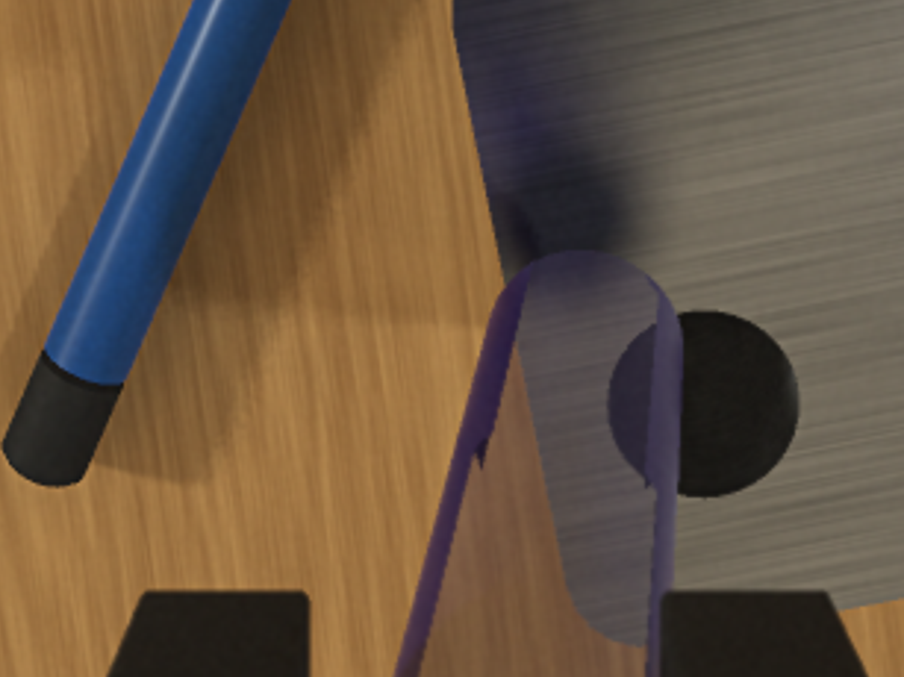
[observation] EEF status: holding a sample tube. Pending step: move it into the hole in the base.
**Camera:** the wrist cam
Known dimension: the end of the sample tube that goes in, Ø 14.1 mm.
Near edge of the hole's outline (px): (685, 312)
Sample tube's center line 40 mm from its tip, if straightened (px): (622, 613)
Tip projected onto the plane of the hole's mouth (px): (576, 279)
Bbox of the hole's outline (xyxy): [607, 310, 799, 497]
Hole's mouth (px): (703, 404)
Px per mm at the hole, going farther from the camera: 12.7
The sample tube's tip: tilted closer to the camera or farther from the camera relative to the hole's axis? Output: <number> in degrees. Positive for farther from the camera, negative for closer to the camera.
2
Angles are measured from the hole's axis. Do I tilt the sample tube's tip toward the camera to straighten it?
Yes.
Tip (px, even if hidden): (585, 342)
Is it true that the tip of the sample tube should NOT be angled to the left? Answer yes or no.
no
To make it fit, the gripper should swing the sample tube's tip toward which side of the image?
Left
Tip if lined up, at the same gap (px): (721, 475)
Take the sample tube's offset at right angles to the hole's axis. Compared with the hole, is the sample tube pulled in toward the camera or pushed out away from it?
Pulled in
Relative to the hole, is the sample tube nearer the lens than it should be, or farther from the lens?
Nearer
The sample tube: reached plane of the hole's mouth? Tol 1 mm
No
